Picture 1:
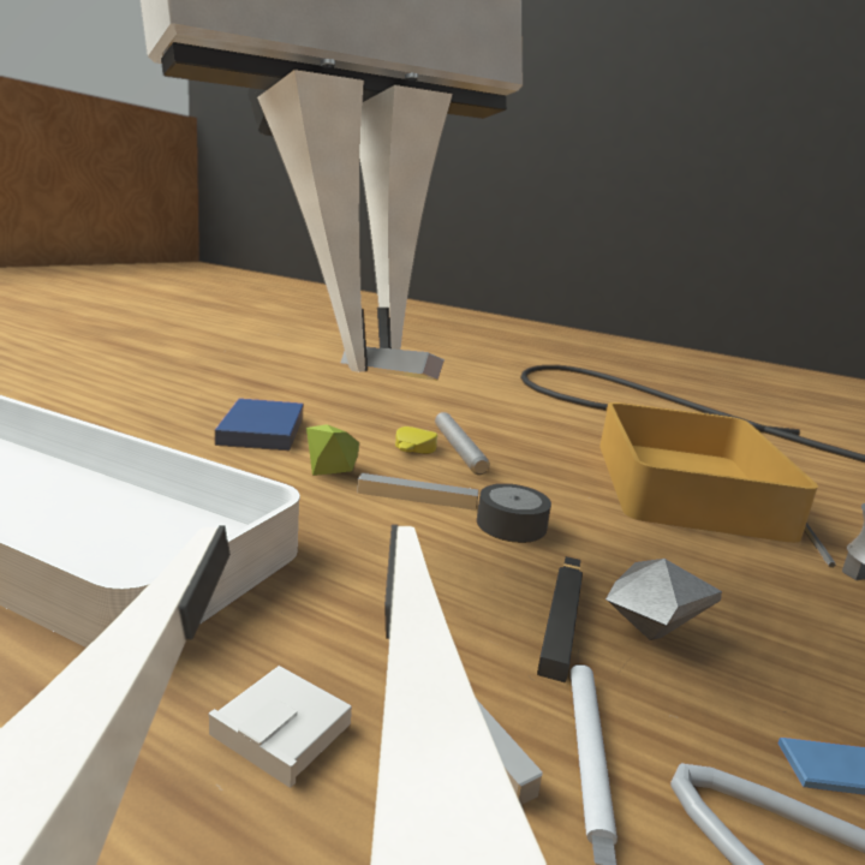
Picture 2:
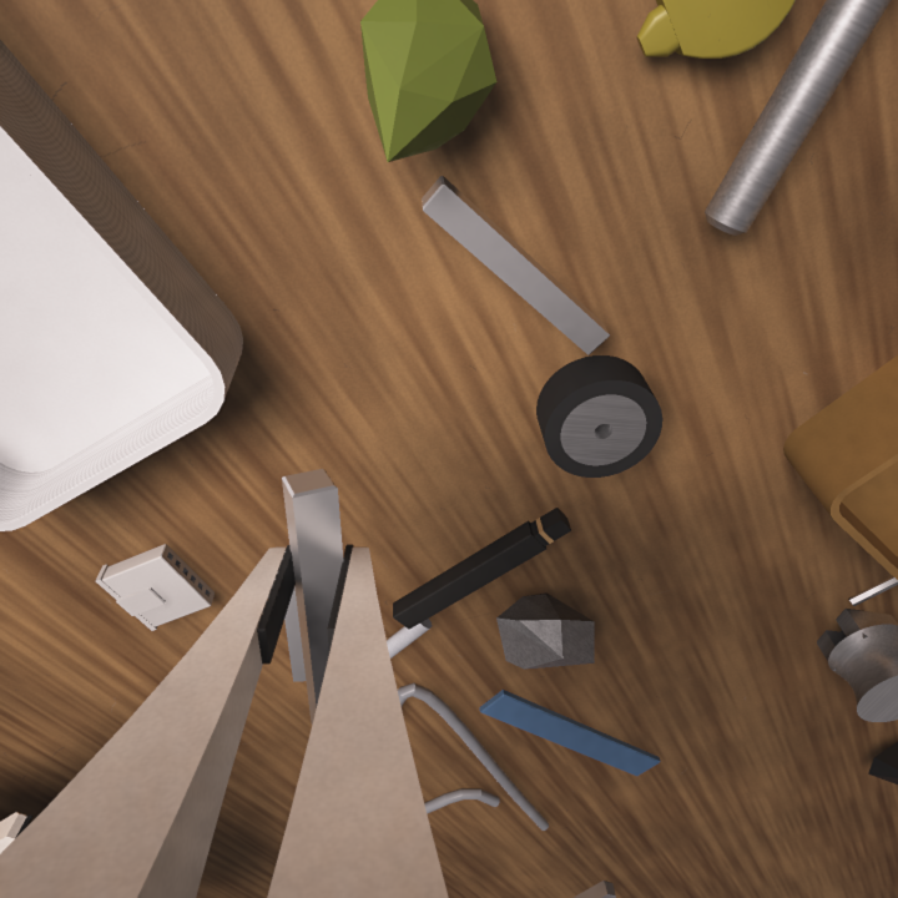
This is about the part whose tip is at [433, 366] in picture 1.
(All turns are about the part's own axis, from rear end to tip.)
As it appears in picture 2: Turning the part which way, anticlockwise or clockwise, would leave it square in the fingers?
Clockwise
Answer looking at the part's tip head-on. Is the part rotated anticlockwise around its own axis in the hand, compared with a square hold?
No
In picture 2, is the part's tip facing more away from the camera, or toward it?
Away
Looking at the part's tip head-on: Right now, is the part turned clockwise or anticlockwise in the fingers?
Clockwise
